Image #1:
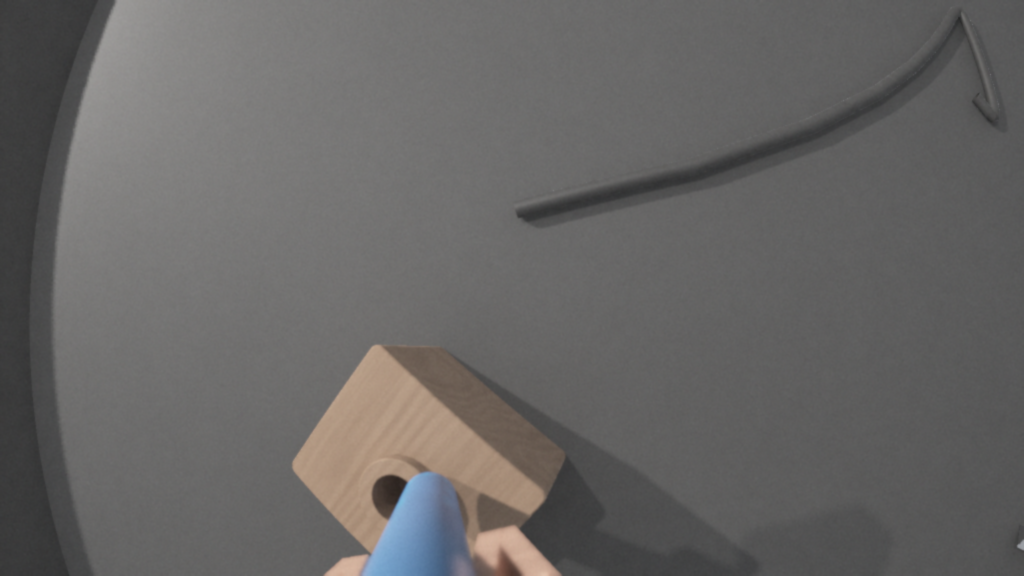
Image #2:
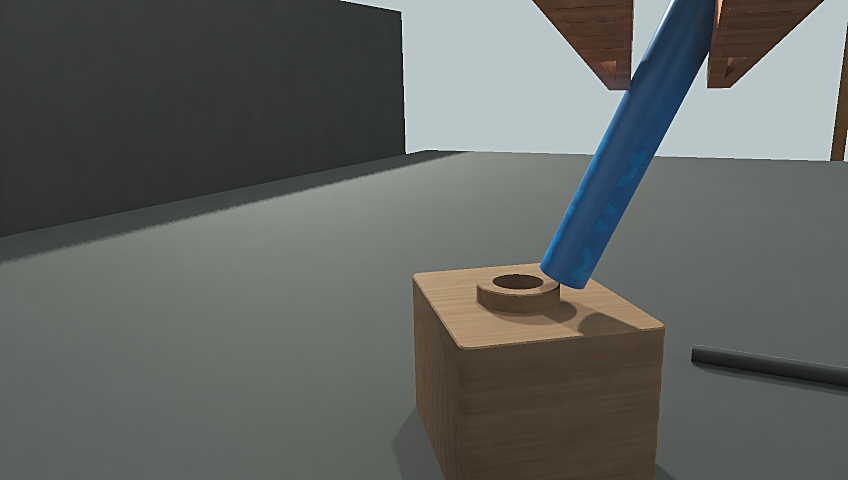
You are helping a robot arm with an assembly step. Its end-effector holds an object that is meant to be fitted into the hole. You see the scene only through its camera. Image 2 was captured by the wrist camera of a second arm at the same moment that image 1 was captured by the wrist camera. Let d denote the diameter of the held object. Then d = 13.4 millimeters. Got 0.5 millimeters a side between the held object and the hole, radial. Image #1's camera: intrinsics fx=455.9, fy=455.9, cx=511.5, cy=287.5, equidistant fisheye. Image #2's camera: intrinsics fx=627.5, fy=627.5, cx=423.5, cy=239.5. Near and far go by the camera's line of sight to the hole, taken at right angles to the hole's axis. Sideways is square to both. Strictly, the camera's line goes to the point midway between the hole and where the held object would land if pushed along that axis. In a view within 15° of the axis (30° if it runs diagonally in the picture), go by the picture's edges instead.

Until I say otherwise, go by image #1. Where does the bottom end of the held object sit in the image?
(430, 497)
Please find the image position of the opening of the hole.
(394, 499)
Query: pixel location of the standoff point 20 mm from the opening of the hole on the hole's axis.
(356, 522)
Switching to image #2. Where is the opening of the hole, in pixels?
(518, 281)
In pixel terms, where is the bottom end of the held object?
(562, 276)
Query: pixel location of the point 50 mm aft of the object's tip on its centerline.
(650, 103)
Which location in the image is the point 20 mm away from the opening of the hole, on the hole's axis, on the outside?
(518, 211)
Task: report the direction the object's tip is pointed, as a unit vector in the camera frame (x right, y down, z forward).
[-0.36, 0.87, 0.33]
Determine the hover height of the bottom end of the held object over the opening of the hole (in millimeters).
2.8 mm
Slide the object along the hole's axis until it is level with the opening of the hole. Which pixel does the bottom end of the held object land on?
(561, 286)
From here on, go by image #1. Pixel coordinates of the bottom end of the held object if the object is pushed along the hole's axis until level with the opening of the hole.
(434, 494)
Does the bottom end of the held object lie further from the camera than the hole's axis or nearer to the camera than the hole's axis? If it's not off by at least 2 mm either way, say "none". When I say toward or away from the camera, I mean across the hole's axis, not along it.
Nearer
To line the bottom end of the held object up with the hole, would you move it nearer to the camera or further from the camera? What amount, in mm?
Further, 11.4 mm
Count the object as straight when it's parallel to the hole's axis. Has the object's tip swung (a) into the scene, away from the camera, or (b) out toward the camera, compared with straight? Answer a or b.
a
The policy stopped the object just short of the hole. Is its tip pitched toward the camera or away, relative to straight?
Its tip is pitched away from the camera.
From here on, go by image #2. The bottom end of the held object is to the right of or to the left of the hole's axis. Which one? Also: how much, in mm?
Right, 12.0 mm
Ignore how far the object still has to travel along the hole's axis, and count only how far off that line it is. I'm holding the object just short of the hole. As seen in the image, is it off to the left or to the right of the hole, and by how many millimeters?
To the right, 12.0 mm
